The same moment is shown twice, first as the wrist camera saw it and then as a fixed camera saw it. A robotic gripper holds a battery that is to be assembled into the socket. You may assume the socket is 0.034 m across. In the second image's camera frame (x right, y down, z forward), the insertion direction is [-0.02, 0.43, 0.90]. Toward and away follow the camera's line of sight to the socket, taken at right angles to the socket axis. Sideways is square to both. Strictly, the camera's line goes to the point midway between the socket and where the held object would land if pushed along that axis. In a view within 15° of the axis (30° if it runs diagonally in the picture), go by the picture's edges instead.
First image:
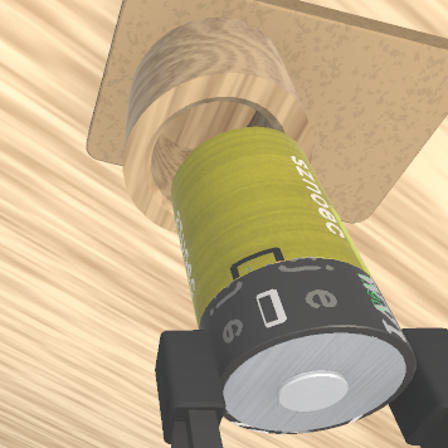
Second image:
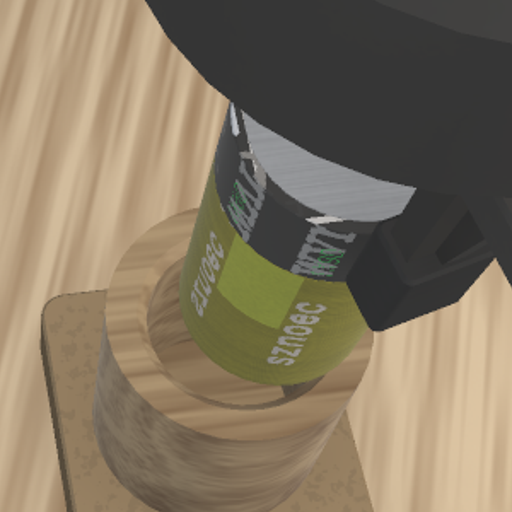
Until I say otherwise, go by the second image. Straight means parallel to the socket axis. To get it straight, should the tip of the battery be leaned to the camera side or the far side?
Lean it 7° to the camera side.
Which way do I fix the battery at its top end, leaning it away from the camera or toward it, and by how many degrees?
Away from the camera, 7°
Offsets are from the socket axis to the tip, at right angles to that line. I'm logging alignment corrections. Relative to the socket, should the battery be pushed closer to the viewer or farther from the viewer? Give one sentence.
It should be pushed farther from the viewer.
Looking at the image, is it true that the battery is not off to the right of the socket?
No
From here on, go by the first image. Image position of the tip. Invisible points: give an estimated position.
[237, 185]
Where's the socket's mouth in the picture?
[213, 164]
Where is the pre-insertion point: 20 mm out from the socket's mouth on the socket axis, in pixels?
[219, 205]
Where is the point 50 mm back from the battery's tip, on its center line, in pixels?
[292, 339]
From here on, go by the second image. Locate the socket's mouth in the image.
[239, 316]
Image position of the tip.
[273, 296]
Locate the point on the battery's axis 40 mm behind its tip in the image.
[323, 190]
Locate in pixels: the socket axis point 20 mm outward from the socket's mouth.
[257, 260]
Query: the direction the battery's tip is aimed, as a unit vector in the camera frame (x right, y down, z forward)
[-0.01, 0.31, 0.95]
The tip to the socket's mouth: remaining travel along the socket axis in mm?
13.8 mm
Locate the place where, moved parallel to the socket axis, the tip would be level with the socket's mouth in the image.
[259, 333]
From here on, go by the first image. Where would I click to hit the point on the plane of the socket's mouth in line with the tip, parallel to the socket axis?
[231, 158]
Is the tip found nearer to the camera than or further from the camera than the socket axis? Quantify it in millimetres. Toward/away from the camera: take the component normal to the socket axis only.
nearer, 0.5 mm
